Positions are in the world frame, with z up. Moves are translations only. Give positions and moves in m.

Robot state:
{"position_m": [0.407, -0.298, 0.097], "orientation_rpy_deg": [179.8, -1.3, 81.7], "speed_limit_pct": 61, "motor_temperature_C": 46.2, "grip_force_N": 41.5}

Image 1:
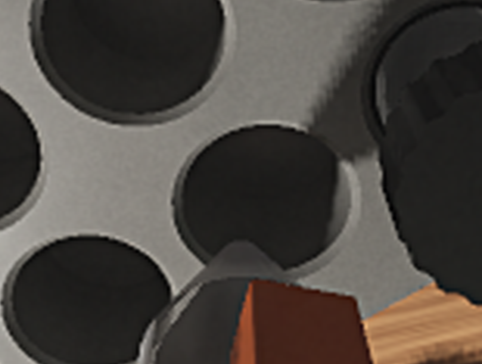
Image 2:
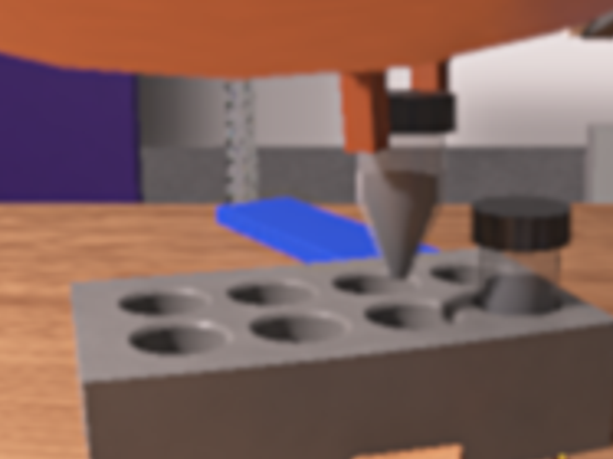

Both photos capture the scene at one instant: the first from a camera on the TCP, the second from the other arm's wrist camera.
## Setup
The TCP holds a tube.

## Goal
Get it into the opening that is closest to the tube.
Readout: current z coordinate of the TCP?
0.097
